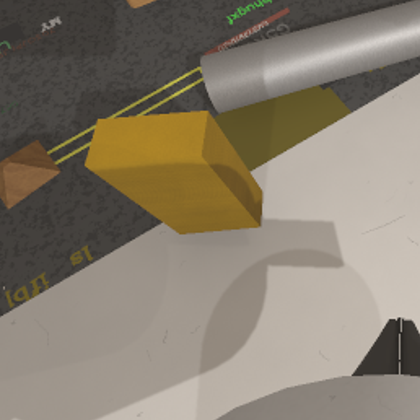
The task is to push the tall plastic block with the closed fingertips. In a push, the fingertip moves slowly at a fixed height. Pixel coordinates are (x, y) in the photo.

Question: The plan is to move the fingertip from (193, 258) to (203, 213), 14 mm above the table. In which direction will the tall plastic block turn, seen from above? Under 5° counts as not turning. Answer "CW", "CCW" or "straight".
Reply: CW
